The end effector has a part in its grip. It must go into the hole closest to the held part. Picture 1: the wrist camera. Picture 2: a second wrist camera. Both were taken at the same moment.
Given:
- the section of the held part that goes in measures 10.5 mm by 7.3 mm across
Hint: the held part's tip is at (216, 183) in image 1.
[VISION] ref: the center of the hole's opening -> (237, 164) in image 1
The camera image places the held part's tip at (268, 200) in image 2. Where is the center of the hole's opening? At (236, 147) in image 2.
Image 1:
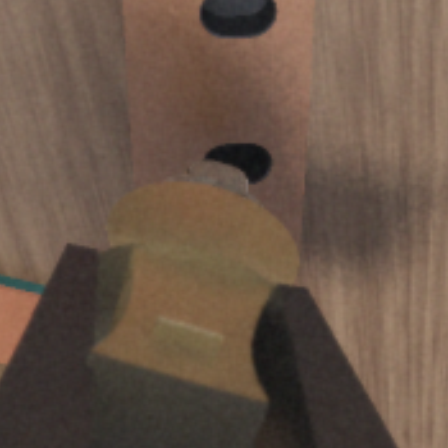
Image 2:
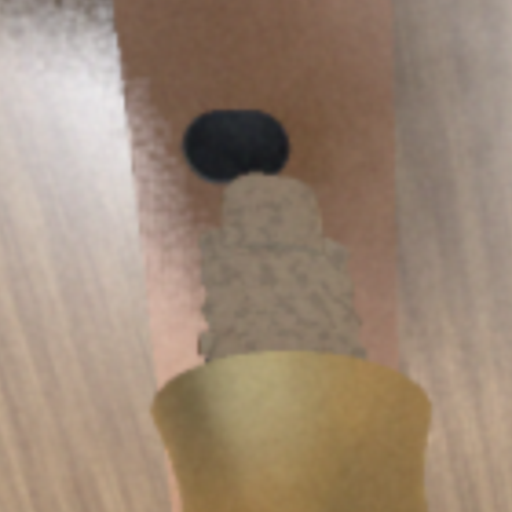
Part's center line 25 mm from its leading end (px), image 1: (204, 237)
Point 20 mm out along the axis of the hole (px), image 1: (246, 241)
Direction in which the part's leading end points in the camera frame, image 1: [0.08, -0.14, 0.99]
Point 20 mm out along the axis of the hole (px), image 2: (219, 217)
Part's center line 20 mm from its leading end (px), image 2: (286, 341)
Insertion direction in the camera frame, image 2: [-0.04, -0.44, 0.90]
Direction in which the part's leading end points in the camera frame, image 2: [-0.15, -0.71, 0.68]
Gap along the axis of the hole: 9 mm
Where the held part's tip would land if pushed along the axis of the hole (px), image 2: (273, 170)
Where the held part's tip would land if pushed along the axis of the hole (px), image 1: (213, 151)

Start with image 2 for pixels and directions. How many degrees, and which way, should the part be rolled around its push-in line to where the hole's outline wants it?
17° counterclockwise.

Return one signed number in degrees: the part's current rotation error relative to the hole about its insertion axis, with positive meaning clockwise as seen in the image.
17

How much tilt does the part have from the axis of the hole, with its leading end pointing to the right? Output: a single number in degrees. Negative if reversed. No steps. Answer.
-11

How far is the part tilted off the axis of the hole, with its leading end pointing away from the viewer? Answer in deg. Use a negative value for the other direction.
-18

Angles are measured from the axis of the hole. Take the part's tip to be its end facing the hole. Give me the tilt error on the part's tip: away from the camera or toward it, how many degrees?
Toward the camera, 18°

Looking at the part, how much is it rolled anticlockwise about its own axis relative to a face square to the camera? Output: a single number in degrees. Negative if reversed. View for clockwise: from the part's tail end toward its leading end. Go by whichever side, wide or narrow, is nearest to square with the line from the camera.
-19

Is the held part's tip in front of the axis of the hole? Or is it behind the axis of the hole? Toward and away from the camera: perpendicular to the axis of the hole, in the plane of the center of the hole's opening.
Behind

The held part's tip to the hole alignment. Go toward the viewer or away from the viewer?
Toward
